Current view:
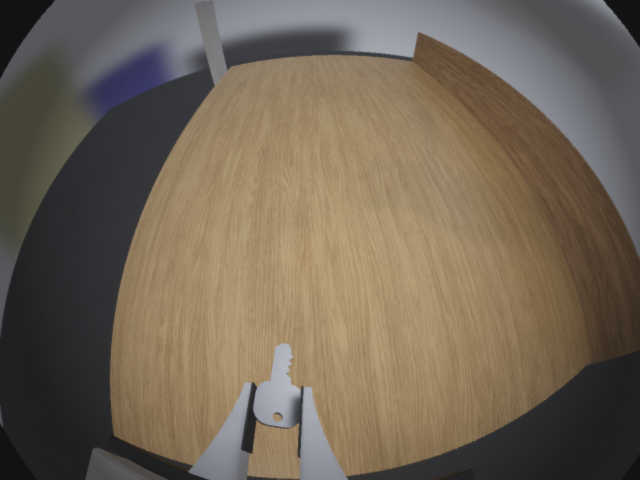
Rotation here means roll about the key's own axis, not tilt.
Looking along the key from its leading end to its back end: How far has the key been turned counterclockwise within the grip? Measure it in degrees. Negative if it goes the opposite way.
19
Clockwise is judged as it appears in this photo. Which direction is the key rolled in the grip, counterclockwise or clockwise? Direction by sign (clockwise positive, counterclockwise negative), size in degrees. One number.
19
